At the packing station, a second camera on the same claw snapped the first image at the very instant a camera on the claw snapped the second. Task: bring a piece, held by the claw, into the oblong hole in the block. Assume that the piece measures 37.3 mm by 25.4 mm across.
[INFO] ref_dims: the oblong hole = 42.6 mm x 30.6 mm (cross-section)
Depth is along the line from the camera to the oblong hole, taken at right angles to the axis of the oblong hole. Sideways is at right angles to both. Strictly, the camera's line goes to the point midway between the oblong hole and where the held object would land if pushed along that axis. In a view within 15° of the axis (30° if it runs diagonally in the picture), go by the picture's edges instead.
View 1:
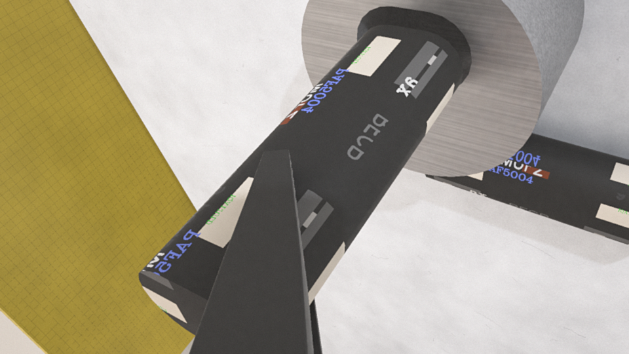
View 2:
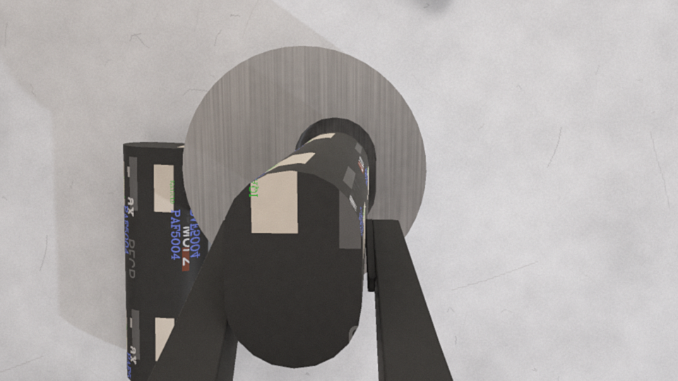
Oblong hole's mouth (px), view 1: [411, 50]
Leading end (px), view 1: [409, 61]
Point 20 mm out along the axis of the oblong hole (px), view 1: [384, 82]
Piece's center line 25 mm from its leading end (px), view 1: [374, 105]
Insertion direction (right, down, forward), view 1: [0.52, -0.64, 0.56]
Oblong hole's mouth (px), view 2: [335, 174]
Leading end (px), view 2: [333, 183]
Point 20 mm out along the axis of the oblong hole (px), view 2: [331, 182]
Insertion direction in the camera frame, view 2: [0.05, -0.16, 0.99]
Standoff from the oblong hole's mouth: 6.6 mm
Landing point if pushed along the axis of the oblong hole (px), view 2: [334, 180]
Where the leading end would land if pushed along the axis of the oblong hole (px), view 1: [417, 51]
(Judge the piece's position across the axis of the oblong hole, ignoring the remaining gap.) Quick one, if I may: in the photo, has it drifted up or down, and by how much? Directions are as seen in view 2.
Down, 2.3 mm
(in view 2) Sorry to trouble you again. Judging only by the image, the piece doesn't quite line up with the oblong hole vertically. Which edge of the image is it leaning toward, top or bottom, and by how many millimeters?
Bottom, 2.3 mm
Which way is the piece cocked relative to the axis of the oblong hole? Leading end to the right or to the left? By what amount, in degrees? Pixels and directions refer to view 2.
0.4° right
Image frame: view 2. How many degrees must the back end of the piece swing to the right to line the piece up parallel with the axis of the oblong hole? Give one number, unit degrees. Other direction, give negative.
0.4
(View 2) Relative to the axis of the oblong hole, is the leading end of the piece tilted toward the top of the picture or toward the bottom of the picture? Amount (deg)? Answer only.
0.0°
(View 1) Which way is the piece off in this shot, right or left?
It's off to the right.
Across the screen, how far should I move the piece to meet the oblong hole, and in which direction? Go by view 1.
1.9 mm to the left
